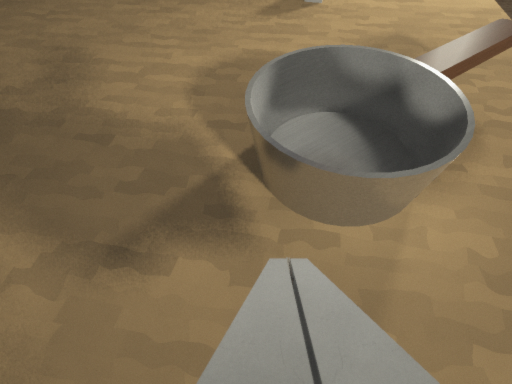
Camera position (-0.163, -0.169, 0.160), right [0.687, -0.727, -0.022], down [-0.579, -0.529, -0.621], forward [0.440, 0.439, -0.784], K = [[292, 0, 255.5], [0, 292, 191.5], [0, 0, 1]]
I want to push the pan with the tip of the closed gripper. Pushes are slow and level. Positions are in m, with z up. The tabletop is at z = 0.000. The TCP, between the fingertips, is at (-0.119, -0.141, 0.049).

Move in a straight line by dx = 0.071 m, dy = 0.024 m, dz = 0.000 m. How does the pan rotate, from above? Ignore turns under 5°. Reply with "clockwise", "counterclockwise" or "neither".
neither
